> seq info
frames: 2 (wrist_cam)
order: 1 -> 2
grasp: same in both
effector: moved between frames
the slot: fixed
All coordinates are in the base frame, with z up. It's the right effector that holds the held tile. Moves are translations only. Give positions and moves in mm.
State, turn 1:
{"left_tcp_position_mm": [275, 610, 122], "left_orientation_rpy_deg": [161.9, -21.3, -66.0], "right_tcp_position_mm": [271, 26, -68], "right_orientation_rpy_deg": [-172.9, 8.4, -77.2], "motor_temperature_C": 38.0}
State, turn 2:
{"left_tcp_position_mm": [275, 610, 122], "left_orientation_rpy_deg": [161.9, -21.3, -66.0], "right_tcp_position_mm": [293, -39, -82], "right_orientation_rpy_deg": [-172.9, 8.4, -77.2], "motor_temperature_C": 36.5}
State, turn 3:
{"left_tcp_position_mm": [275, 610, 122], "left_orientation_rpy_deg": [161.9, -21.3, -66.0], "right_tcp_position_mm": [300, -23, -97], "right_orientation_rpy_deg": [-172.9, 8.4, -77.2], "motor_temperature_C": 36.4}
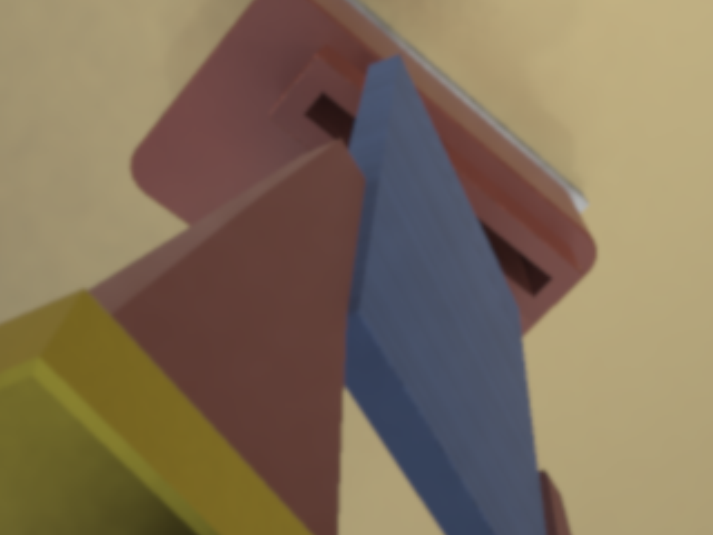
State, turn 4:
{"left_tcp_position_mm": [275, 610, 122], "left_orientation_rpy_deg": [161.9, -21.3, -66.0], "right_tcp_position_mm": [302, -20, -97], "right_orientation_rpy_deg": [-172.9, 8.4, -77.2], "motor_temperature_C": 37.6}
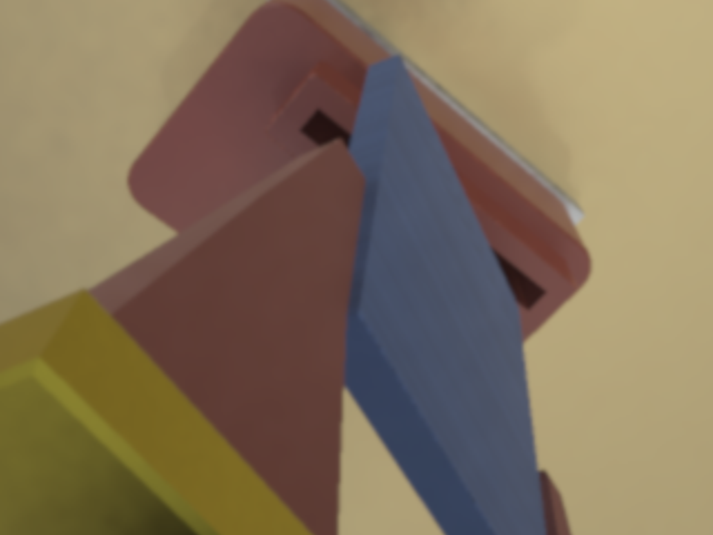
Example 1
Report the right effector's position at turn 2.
[293, -39, -82]

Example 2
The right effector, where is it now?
[302, -20, -97]

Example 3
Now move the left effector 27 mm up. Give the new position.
[275, 610, 149]

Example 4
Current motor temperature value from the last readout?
37.6 C
